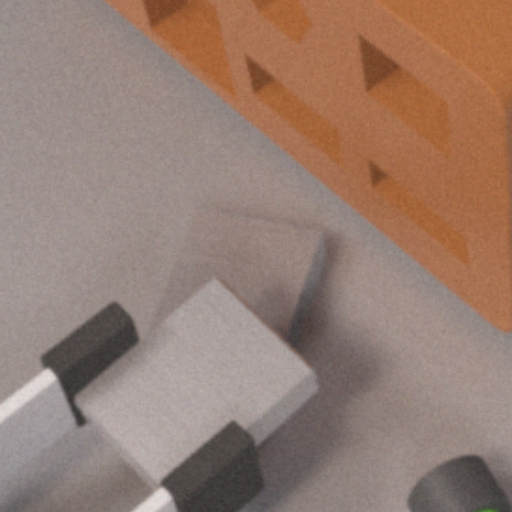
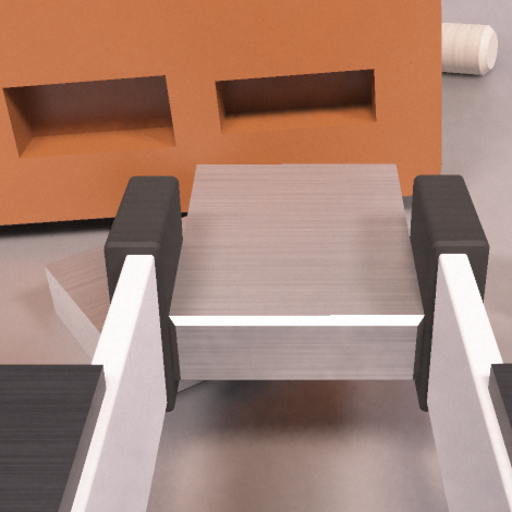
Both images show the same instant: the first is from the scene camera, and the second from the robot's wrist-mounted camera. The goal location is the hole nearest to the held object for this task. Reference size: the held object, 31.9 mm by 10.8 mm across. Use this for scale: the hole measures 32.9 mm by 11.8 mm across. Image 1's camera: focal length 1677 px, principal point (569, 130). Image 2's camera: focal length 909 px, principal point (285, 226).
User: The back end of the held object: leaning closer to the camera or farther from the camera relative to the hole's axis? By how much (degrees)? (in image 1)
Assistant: Farther, 5°
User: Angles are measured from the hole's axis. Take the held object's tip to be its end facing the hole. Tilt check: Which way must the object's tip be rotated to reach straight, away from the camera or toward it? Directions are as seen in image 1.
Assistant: The tip must be rotated 5° away from the camera.
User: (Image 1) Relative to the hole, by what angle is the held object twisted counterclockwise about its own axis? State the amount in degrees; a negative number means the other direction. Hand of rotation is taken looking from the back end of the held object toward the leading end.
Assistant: -4
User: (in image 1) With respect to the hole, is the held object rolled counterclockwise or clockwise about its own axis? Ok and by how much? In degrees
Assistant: Clockwise, 4°
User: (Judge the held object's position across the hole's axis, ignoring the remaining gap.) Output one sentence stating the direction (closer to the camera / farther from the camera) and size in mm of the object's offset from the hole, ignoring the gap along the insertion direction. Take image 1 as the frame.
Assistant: The object is 1.1 mm closer to the camera.
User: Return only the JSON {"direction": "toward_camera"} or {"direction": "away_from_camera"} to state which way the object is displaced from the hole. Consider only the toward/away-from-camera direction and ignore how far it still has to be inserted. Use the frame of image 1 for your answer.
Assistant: {"direction": "toward_camera"}
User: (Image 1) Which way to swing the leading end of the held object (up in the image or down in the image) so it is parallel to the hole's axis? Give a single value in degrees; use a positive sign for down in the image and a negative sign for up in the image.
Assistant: 2
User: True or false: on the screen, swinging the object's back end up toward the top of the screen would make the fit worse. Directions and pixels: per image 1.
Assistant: False
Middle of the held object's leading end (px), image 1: (269, 330)
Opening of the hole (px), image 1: (418, 212)
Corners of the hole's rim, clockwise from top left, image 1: (368, 158), (466, 238), (469, 267), (372, 187)
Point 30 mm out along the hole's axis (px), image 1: (321, 292)
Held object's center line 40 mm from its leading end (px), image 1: (126, 456)
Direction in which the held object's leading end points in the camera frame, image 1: [0.69, -0.62, 0.37]
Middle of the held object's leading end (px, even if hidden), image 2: (296, 190)
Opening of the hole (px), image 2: (296, 102)
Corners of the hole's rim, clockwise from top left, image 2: (214, 81), (374, 68), (376, 122), (221, 134)
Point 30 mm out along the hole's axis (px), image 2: (296, 160)
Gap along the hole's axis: 44.9 mm
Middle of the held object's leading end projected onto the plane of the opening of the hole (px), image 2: (295, 96)
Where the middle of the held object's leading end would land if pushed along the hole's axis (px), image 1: (417, 209)
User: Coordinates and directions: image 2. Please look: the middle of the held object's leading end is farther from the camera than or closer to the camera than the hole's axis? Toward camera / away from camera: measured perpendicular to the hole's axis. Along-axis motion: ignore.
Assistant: Closer
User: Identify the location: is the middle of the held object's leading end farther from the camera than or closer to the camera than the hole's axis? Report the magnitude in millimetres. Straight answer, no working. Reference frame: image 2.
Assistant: Closer, 1.3 mm
